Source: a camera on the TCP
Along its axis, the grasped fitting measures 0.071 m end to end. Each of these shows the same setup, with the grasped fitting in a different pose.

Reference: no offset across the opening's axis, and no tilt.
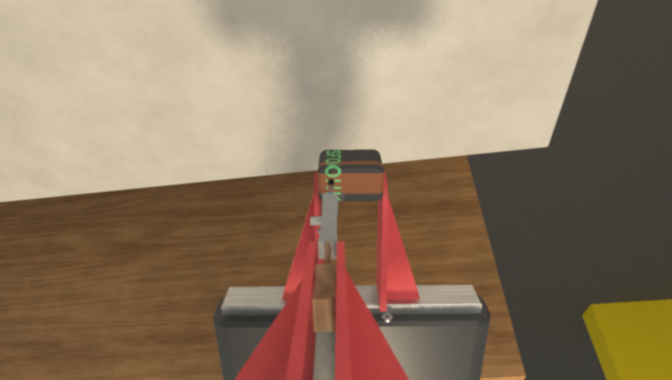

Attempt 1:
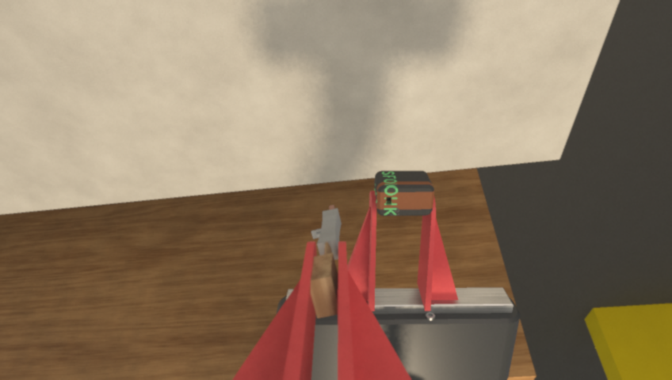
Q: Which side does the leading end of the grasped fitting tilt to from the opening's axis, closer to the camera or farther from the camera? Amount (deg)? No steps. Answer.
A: farther, 11°
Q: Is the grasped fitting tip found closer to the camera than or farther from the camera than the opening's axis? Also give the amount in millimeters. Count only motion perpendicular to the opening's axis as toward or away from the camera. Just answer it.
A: closer, 14 mm
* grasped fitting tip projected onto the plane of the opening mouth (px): (333, 179)
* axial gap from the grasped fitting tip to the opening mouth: 29 mm

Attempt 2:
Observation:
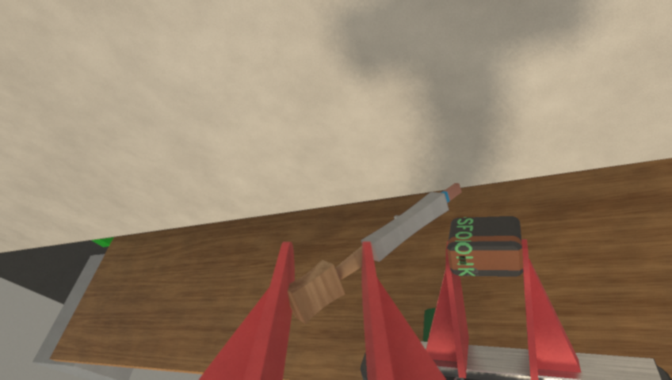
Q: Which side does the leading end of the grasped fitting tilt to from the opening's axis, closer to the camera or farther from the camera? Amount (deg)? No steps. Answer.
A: closer, 8°
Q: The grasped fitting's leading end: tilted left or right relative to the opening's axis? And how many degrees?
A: right, 32°
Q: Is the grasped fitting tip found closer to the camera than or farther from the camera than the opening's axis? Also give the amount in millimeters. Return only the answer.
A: closer, 32 mm
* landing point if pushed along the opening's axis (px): (458, 185)
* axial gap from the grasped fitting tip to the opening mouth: 2 mm

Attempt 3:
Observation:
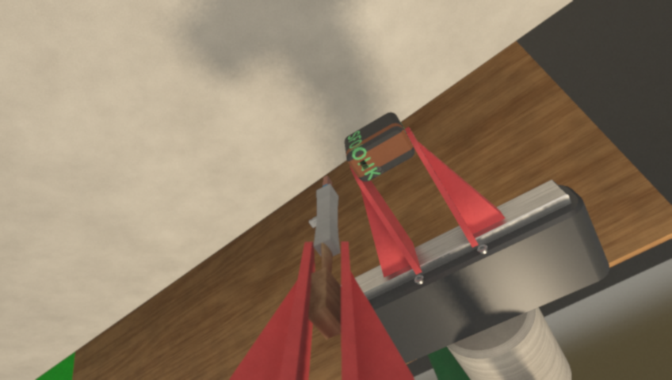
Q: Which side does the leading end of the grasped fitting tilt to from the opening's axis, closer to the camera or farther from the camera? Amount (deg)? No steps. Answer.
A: closer, 1°
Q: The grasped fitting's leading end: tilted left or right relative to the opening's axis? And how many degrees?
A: right, 1°
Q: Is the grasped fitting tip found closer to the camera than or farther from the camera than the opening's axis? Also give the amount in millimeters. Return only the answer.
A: closer, 3 mm
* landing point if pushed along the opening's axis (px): (327, 162)
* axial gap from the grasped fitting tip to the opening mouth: 16 mm

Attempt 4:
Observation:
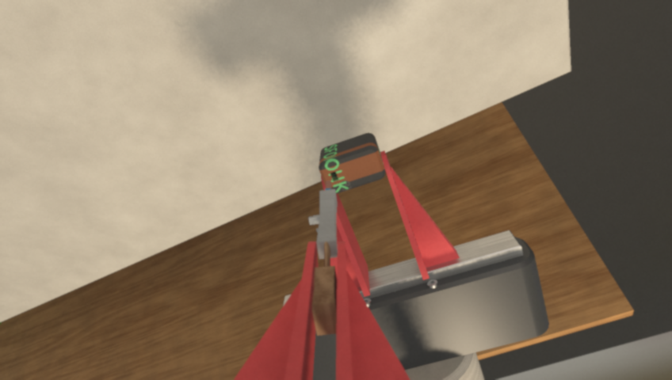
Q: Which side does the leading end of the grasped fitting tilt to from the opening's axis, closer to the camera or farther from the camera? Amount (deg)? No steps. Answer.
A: closer, 3°
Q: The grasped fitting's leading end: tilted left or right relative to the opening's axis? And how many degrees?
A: left, 1°
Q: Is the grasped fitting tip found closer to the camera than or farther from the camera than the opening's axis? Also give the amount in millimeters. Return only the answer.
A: closer, 4 mm
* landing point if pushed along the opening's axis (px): (329, 167)
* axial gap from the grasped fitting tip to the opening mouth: 17 mm

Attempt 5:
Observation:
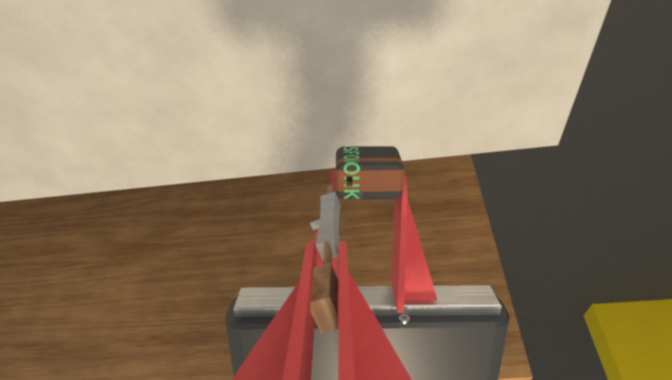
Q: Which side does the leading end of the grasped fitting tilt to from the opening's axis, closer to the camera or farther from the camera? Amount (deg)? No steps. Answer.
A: 0°
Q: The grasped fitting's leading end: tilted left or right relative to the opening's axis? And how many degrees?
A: 0°
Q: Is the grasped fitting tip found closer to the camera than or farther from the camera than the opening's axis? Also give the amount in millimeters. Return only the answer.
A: farther, 3 mm
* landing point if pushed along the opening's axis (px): (331, 188)
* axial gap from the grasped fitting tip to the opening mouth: 1 mm

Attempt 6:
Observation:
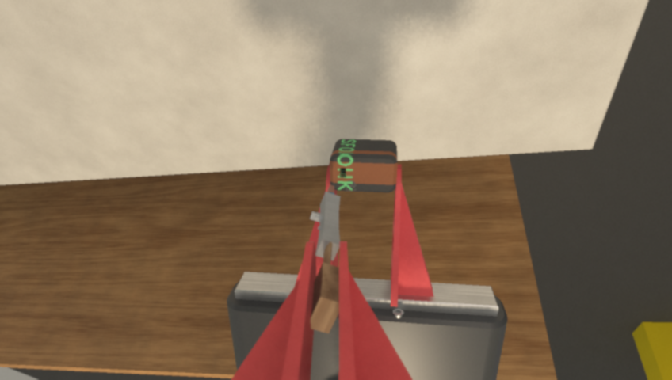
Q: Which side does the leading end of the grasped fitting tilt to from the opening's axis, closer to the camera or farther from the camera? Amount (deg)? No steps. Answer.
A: farther, 2°
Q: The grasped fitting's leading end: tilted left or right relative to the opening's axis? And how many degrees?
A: left, 6°
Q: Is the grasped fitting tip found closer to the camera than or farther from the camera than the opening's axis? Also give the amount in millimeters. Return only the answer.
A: farther, 6 mm
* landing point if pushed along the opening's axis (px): (332, 183)
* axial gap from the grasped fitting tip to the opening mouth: 6 mm

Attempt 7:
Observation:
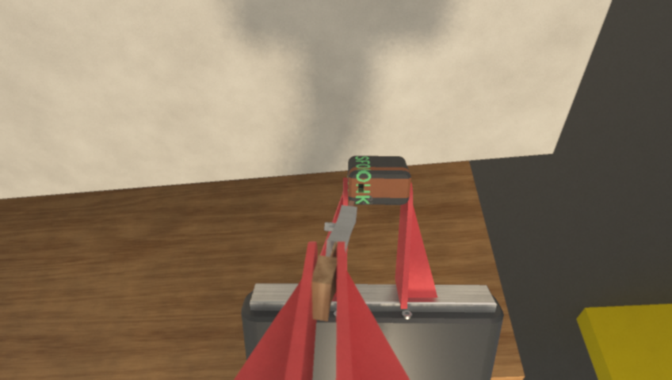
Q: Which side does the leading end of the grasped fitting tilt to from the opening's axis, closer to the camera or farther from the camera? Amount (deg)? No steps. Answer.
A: farther, 9°
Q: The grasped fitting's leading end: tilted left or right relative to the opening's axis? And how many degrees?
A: right, 7°
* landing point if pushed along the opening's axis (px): (350, 188)
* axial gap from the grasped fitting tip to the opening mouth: 15 mm
